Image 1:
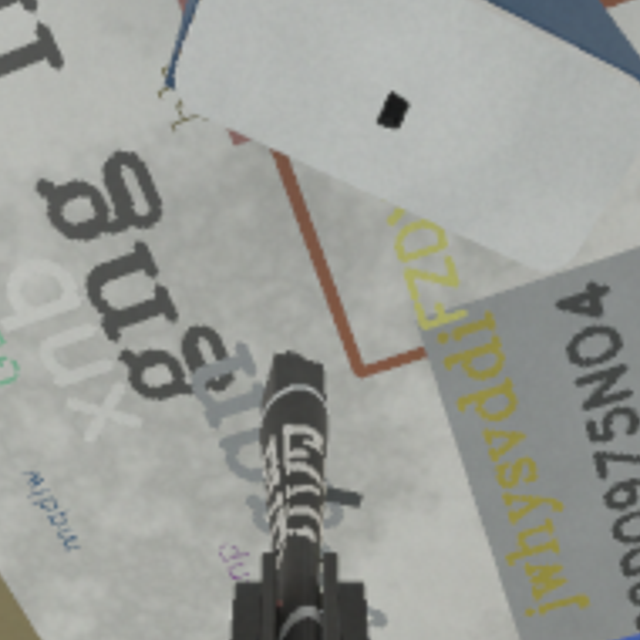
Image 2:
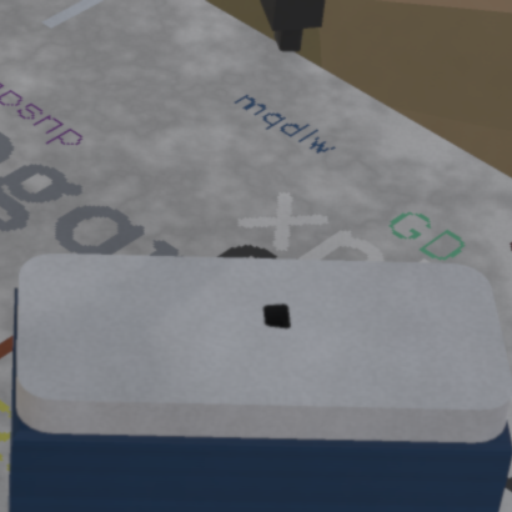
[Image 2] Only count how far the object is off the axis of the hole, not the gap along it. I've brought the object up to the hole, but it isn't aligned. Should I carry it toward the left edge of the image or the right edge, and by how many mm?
The right edge, 3.6 mm

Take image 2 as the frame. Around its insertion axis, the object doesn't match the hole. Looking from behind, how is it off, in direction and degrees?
Counter-clockwise by 10°

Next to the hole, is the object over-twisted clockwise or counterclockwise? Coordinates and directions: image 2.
counterclockwise

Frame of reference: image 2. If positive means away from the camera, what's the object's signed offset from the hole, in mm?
+32.4 mm

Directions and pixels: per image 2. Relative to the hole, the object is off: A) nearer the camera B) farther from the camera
B
